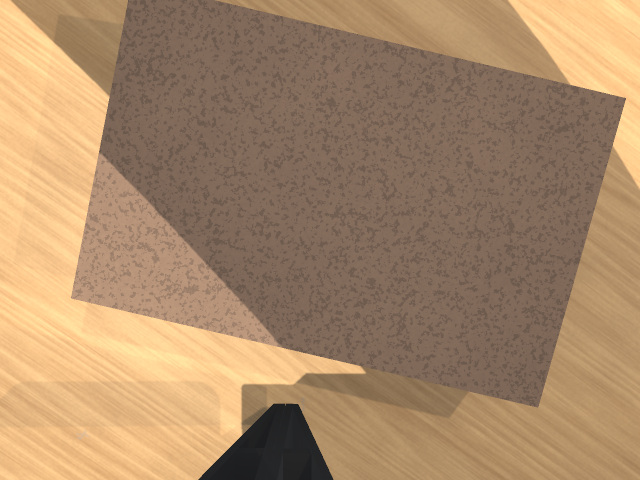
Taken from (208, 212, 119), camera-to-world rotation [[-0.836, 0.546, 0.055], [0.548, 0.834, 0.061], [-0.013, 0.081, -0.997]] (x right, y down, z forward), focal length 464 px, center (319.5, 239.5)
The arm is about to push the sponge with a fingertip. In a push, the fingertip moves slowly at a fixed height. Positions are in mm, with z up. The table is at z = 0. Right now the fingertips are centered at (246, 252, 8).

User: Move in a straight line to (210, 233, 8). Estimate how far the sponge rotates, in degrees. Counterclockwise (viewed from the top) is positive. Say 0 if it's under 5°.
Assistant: 17
